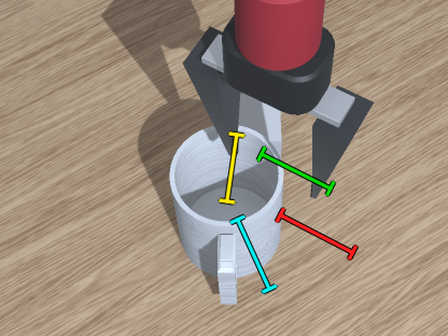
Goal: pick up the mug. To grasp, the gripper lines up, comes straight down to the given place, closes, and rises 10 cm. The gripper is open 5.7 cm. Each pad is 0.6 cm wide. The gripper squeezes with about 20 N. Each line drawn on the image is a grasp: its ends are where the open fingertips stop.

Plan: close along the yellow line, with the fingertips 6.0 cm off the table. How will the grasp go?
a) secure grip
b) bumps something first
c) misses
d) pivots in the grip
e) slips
a
